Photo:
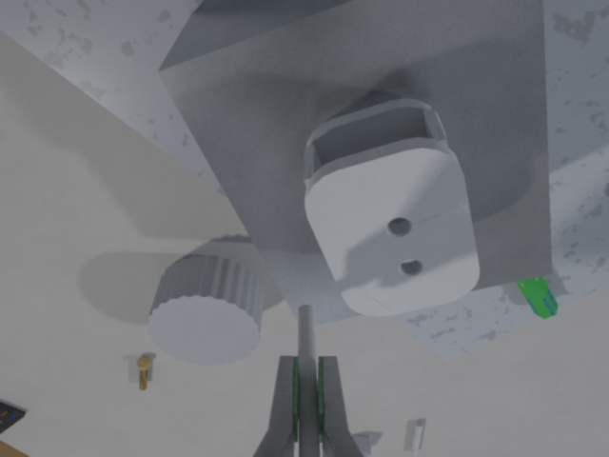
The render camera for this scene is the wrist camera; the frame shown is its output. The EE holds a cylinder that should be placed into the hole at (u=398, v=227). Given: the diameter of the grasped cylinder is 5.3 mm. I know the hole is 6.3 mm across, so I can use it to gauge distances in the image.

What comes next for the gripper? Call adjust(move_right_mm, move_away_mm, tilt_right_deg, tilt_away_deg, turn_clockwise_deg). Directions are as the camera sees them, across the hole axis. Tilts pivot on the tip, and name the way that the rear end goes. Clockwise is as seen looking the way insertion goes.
adjust(29.8, -28.5, -1, -3, 0)
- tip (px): [305, 309]
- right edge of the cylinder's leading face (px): [314, 309]
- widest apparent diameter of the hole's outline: 23 px
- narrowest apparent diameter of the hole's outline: 17 px
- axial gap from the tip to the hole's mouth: 3 mm
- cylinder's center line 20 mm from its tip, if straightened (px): [305, 363]
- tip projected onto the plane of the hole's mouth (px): [306, 302]
